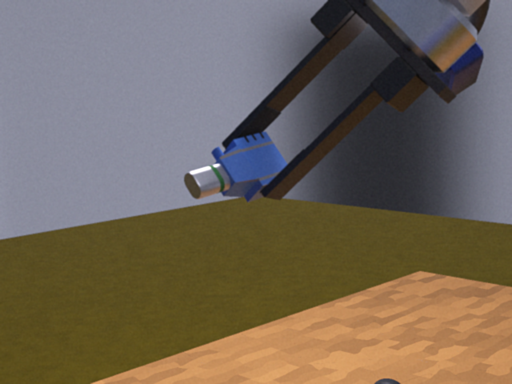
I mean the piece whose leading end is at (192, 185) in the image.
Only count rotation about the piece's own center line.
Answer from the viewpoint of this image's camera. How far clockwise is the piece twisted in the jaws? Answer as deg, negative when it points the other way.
+8
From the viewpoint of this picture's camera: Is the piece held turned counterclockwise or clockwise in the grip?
clockwise
